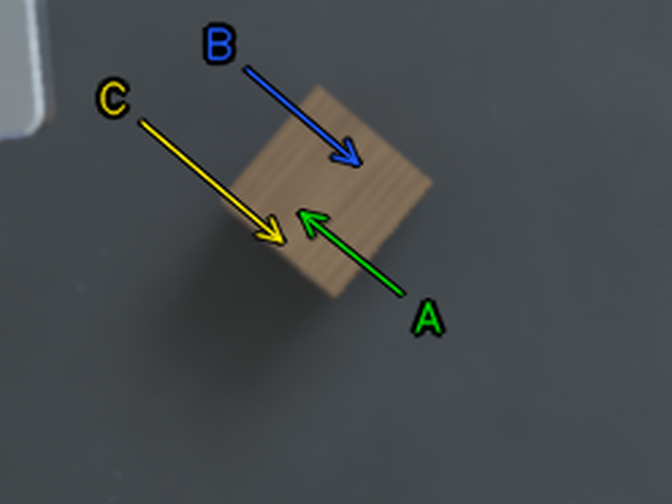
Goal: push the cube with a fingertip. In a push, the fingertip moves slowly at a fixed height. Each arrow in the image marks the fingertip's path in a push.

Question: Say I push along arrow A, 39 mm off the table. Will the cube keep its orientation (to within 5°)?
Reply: No
